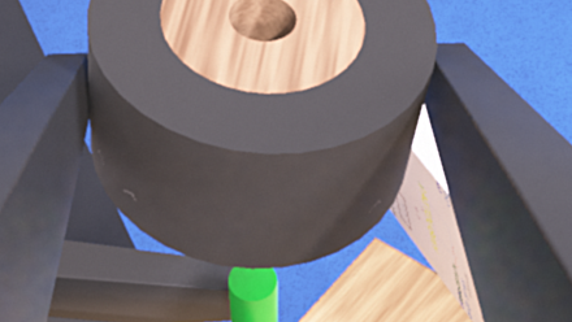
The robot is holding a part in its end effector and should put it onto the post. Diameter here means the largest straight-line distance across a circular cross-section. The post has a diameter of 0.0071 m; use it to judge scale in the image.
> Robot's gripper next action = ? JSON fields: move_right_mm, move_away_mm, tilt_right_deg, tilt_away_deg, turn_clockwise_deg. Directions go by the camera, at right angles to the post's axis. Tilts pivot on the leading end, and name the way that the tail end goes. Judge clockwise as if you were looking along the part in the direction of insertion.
{"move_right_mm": -0.2, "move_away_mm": -1.3, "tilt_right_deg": -6, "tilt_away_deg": 0, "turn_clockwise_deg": 0}
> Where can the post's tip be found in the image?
(252, 280)
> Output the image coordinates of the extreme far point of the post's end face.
(252, 259)
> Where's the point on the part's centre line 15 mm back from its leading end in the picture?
(258, 56)
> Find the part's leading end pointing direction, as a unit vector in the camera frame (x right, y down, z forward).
[-0.06, 0.74, 0.67]
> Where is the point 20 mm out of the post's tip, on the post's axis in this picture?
(249, 195)
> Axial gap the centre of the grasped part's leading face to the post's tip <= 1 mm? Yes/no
no
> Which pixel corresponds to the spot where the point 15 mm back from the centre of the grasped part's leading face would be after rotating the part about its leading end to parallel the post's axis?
(245, 56)
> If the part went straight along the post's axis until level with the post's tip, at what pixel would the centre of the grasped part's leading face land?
(253, 272)
